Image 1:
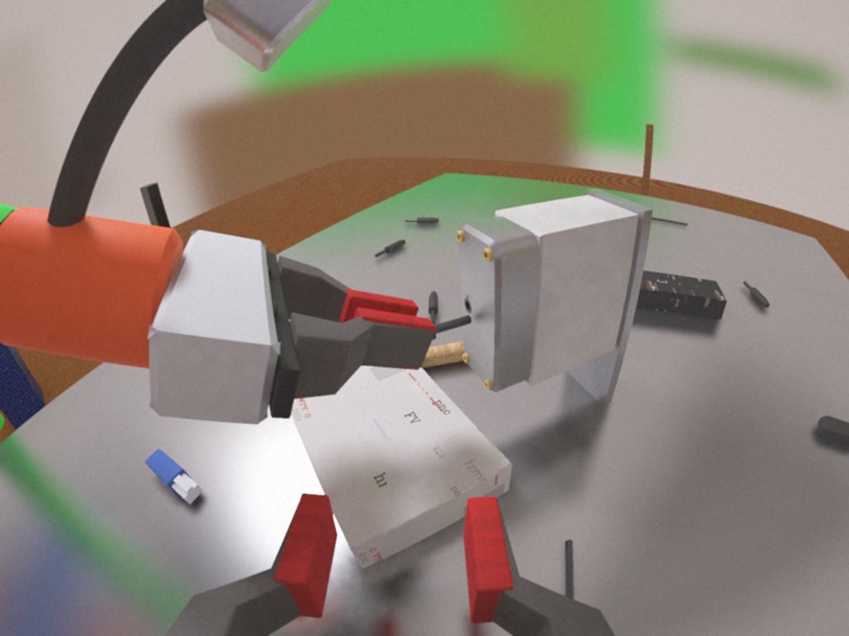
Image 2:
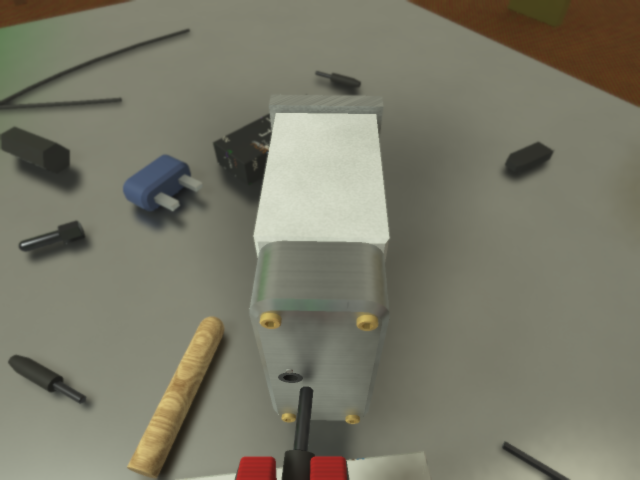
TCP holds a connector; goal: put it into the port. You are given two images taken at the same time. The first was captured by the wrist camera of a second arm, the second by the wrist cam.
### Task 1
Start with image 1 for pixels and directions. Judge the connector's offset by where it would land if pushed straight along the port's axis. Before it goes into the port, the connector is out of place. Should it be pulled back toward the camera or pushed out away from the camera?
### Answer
Pushed out
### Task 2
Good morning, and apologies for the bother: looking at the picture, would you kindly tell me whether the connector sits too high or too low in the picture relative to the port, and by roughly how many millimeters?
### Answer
Too low, by 6.0 mm
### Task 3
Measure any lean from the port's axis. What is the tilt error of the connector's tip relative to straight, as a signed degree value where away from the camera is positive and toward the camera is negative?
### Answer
-3°
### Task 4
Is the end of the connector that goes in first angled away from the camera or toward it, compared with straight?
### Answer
toward
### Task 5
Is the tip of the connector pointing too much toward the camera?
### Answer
Yes
